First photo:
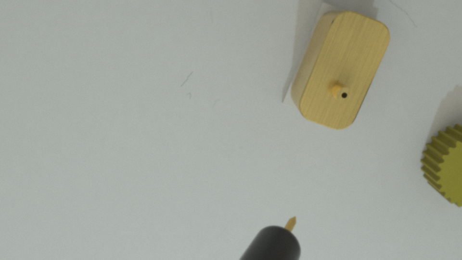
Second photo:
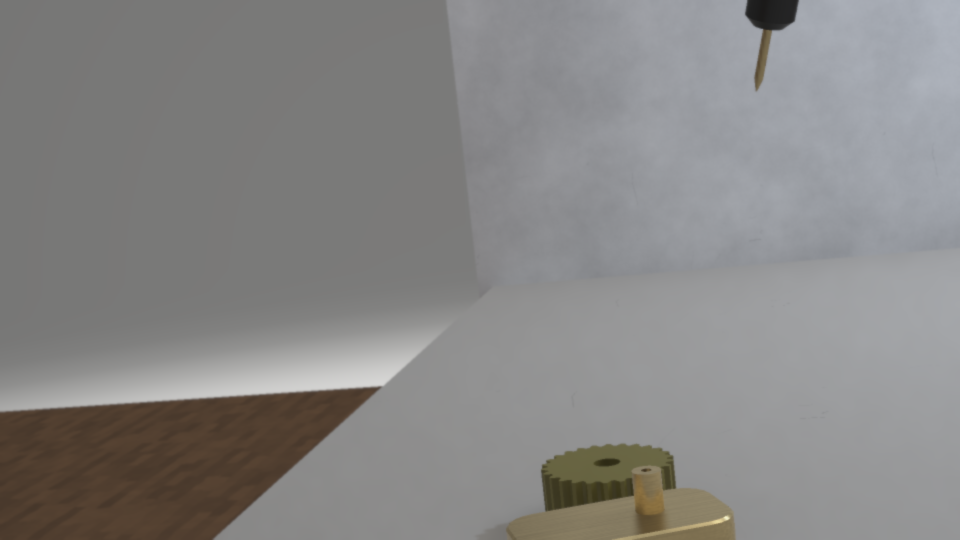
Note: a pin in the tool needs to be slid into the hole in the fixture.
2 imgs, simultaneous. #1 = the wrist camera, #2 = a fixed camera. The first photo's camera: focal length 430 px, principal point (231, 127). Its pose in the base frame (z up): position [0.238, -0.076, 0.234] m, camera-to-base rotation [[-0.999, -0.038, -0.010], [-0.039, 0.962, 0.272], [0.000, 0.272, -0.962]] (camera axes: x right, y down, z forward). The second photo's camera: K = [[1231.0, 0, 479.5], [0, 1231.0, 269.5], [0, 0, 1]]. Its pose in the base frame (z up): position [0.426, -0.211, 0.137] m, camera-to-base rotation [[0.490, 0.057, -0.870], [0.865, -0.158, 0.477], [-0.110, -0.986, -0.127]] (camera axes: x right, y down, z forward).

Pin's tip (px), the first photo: (295, 216)
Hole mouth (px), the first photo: (344, 95)
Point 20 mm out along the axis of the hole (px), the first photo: (356, 105)
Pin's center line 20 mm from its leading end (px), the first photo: (272, 255)
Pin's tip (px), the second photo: (756, 91)
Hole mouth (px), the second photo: (646, 470)
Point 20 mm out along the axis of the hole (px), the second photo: (638, 390)
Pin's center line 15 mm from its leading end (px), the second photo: (768, 24)
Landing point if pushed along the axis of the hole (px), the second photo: (788, 484)
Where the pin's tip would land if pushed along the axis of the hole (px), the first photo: (267, 124)

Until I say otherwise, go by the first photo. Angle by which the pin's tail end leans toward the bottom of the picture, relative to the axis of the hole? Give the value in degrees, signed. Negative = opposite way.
-1

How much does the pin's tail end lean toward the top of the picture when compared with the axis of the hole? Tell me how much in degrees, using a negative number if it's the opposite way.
1

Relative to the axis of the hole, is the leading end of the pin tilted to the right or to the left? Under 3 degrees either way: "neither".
Right

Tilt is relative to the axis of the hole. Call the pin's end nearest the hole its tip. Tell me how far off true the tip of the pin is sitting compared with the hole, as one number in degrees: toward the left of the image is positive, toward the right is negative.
-22°

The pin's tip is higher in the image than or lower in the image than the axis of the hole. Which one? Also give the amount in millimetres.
Lower, 13.6 mm

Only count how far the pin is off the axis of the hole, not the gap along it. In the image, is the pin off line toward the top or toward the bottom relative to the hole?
Toward the bottom

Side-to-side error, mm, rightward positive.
-34.1 mm

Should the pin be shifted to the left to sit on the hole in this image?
No

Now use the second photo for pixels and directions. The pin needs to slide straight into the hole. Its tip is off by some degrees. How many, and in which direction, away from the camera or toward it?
18 degrees, away from the camera.

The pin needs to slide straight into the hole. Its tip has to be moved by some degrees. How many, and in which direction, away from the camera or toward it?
18 degrees, toward the camera.
